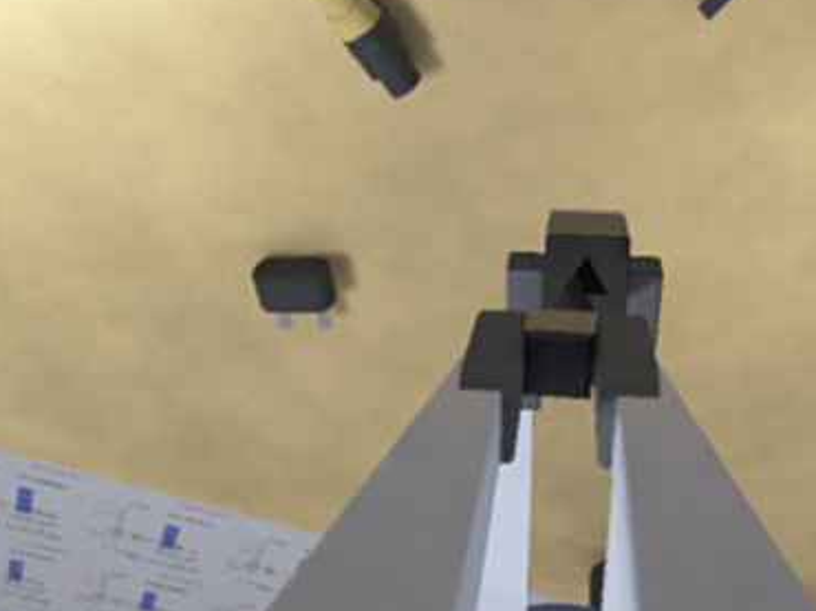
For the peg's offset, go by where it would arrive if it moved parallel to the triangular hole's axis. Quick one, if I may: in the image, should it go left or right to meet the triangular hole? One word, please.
right

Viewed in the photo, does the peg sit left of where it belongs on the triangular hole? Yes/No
Yes

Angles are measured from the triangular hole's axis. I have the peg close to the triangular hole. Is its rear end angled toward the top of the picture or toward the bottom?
Top

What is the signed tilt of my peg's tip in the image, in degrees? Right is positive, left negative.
3.5°
